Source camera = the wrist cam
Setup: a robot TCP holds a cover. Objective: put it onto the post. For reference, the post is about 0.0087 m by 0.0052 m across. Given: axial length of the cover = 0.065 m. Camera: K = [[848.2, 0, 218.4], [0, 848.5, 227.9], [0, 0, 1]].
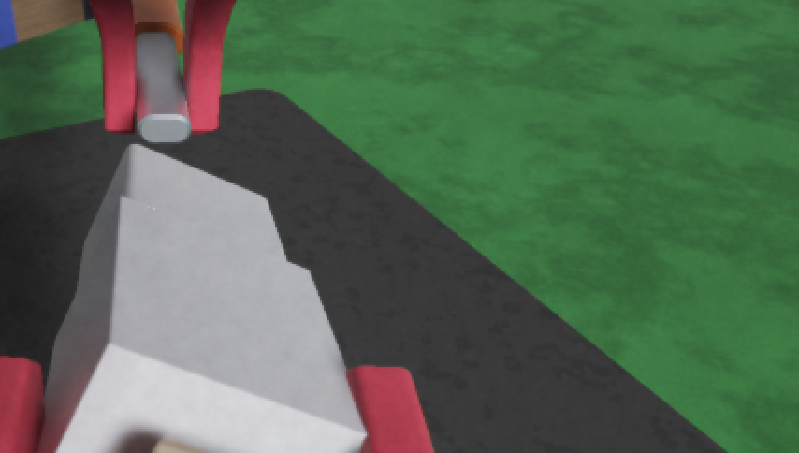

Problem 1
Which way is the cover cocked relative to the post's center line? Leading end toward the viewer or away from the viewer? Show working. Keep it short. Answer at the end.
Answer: Leading end at (175, 223)
30 mm back along its center line: (184, 344)
If it were straight, that would be at (193, 378)
The difference has a component of 32.7 px toward the viewer
At about 7.45 px/mm, that's 32.7 / 7.45 = 4.4 mm
Its tail end leans asin(4.4 / 30) = 8° that way, so its leading end points away from the viewer
So: Away
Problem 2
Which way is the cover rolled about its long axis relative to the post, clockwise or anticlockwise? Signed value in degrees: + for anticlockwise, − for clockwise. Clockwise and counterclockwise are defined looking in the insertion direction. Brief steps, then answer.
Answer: Across its leading end, its midline runs from (104, 195) to (243, 250)
Matched to the post, that would run from (99, 223) to (250, 223)
So it's rolled about 23° clockwise
So: -23
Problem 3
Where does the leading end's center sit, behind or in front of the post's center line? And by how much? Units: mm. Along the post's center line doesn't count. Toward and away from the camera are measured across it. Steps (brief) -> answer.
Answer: Leading end at (175, 223), post at (164, 130)
Gap along the axis ≈ 28.4 mm
Pushed straight on, it lands at (164, 130)
Its miss has a component of 0.7 px toward the viewer
Scale that way ≈ 5.64 px/mm
Offset = 0.7 / 5.64 = 0.1 mm
So: In front, 0.1 mm
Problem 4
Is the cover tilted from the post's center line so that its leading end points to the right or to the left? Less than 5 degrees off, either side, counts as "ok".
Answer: ok
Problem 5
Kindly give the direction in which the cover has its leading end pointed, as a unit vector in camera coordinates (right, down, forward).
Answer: [-0.08, -0.41, 0.91]
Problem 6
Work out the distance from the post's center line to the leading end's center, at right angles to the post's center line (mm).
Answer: 0.1 mm
